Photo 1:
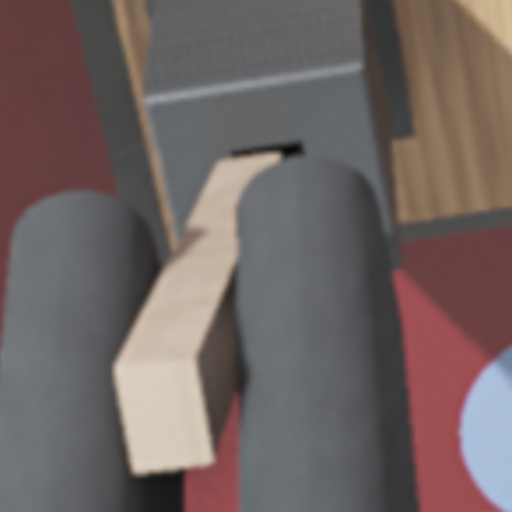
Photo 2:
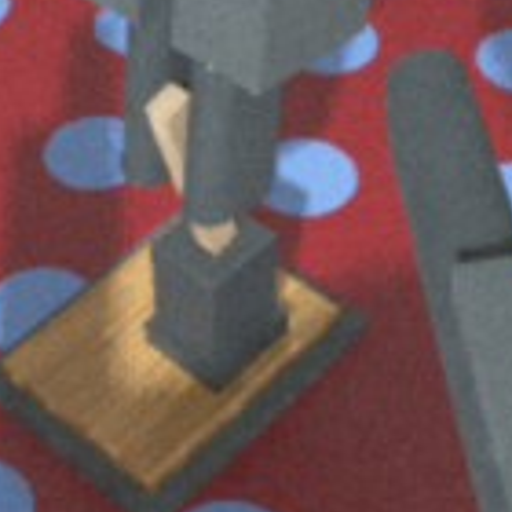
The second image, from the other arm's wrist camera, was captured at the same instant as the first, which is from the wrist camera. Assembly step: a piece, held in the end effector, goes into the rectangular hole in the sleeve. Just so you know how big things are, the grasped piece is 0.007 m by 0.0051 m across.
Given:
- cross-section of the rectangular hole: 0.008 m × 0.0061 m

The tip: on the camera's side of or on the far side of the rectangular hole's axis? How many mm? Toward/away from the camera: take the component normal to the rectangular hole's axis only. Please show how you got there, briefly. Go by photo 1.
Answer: Photo 1: tip at [256, 197], rectangular hole at [274, 188]
Photo 2: tip at [217, 237], rectangular hole at [212, 238]
Let g be the gap along the axis, d the offset away from photo 1's camera, and s the offset to the right in photo 1
s ≈ -1.5 mm
In photo 1 it looks 0.8 mm out along the axis: 0.51 g + 0.86 d + 0.01 s = 0.8
In photo 2 it looks 1.1 mm across the axis (right is positive): 0.82 d - 0.57 s = 1.1
Solving: g = 1.1 mm, d = 0.3 mm
So: far side, 0.3 mm

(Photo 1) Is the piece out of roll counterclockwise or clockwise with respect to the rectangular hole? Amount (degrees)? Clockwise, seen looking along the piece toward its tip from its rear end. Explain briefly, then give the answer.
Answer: Across its tip, its midline runs from [226, 201] to [286, 193]
Matched to the rectangular hole, that would run from [226, 201] to [286, 193]
So it's rolled about 0°
So: 0°

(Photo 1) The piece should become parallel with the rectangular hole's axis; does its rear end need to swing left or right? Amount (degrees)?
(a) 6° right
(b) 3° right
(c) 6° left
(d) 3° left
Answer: a

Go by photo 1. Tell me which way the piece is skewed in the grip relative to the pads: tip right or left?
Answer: right

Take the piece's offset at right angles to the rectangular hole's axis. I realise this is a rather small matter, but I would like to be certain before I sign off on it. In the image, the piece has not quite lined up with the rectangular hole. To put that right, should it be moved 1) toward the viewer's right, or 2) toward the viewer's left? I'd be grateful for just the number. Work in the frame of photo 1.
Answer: 1

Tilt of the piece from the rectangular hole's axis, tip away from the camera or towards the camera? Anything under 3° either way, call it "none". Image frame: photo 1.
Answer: away

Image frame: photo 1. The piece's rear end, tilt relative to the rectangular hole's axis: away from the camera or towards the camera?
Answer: towards

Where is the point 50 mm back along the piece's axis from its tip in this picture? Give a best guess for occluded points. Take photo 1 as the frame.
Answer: [171, 398]

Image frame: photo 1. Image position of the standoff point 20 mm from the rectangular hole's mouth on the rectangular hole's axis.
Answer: [273, 319]

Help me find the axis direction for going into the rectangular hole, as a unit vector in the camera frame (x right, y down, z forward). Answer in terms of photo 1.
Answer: [0.03, -0.47, 0.88]

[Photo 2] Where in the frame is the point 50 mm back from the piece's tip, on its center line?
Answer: [171, 111]

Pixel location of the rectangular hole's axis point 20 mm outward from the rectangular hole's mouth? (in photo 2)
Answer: [210, 172]

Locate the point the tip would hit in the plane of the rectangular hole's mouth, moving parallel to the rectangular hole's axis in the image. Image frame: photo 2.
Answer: [217, 241]

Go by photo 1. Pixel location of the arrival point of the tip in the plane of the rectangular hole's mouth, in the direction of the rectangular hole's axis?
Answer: [256, 189]

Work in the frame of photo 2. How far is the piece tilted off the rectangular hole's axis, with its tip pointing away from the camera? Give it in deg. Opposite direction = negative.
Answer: 14

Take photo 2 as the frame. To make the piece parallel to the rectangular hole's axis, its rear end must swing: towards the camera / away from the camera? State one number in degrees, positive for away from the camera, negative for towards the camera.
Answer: 14
